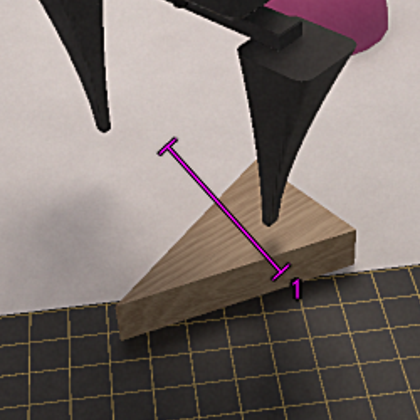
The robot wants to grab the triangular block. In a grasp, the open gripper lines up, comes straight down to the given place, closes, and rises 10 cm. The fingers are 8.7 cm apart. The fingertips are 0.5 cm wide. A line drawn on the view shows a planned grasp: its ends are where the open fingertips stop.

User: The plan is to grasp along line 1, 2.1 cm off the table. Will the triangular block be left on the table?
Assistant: Yes.
